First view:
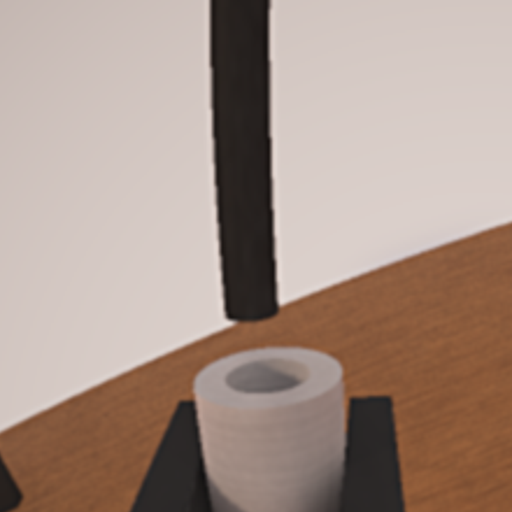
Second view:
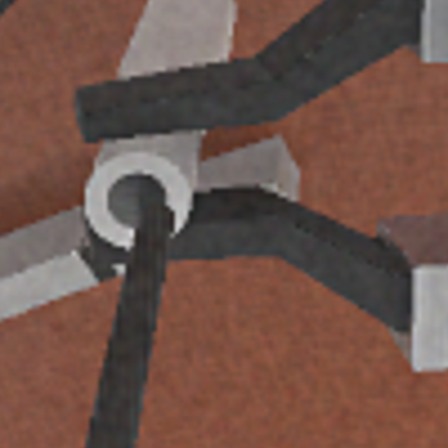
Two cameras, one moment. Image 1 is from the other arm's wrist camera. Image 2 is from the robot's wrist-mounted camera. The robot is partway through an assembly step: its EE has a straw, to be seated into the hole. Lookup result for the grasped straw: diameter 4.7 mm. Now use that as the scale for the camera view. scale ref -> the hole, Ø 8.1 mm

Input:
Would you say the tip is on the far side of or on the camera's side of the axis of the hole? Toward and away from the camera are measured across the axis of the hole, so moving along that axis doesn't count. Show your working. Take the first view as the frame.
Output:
The first view: tip at (251, 313), hole at (267, 375)
The second view: tip at (157, 219), hole at (137, 201)
Let g be the gap along the axis, d the offset away from the first view's camera, and s the offset to the right in the first view
s ≈ -1.0 mm
In the first view it looks 5.4 mm out along the axis: 0.92 g + 0.39 d = 5.4
In the second view it looks 3.0 mm across the axis (right is positive): -0.88 d - 0.48 s = 3.0
Solving: g = 7.1 mm, d = -2.9 mm
Answer: camera's side
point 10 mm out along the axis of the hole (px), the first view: (260, 271)
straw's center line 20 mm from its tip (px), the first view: (240, 76)
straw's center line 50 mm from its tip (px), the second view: (122, 386)
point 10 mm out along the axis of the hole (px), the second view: (130, 225)
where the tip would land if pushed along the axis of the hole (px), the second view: (160, 202)
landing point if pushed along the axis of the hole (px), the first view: (258, 389)
